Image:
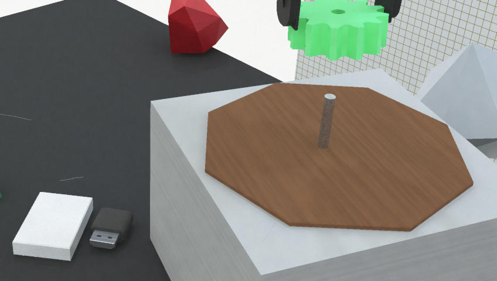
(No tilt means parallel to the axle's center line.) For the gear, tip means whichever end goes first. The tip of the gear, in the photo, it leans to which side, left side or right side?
right

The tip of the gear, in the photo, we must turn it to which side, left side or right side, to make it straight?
left

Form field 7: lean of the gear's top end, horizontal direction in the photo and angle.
Left, 4.5°

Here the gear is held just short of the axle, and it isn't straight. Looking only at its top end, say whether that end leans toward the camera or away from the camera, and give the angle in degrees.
Away from the camera, 3.6°

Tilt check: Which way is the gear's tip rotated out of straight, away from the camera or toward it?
The tip is rotated 3.6° toward the camera.

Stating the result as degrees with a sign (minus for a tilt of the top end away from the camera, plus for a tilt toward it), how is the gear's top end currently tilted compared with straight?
-3.6°
